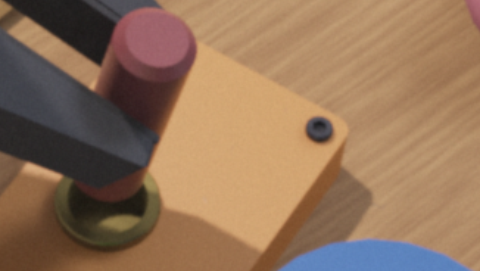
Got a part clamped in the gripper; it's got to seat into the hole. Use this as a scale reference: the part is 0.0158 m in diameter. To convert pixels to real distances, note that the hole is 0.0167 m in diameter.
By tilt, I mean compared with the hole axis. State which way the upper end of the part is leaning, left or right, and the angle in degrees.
Right, 9 degrees
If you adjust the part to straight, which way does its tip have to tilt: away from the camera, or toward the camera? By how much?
Toward the camera, 4 degrees
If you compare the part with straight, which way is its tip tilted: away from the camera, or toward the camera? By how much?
Away from the camera, 4 degrees
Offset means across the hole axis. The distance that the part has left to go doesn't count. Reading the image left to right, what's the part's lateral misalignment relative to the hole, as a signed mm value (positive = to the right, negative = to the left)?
-0.7 mm
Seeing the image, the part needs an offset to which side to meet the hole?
The right
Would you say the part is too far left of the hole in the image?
Yes
